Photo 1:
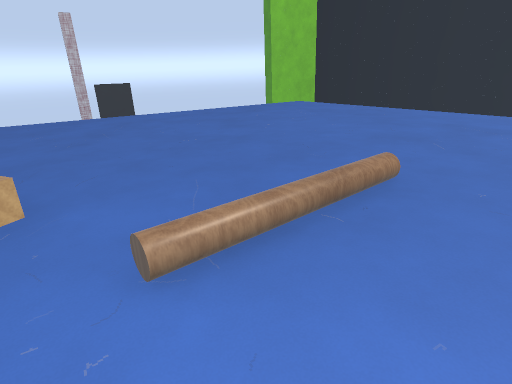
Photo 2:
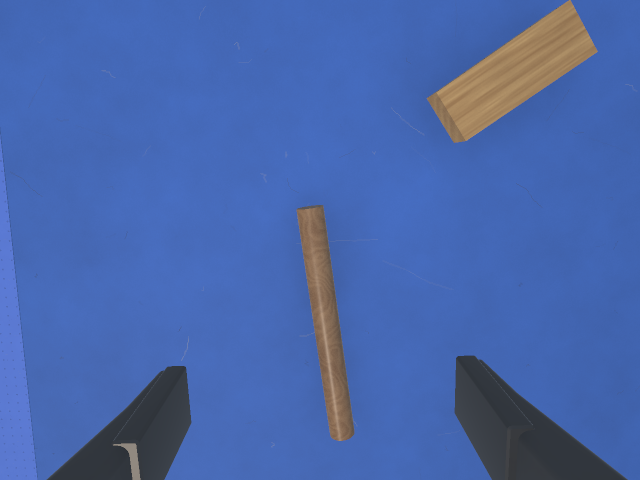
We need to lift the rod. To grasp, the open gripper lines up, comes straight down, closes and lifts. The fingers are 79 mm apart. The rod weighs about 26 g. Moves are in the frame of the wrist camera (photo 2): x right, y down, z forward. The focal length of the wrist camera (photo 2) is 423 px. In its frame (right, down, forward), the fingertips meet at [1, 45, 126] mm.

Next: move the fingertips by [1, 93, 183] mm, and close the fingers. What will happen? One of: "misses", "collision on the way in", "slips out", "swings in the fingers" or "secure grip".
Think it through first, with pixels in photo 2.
Open fingertips: [268, 430] and [376, 426]
Their height above the table: 8 mm
Way in: clear.
The fingers overlap it by 10 mm from their tips.
Width at the pads: 17 mm
Once gripped, the pads press on it head-on.
Weight: about 26 g
Center of mass: [326, 325], 79 mm horizontally from the middle of where it's gripped
The pads can hold that.
Answer: secure grip
